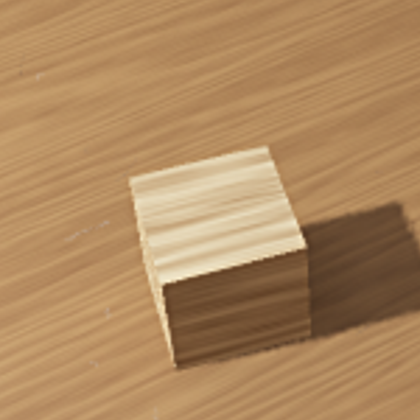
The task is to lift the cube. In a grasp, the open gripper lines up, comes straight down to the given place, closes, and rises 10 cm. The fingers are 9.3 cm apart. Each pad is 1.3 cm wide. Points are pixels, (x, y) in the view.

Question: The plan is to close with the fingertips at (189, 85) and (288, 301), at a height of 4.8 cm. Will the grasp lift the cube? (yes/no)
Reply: no
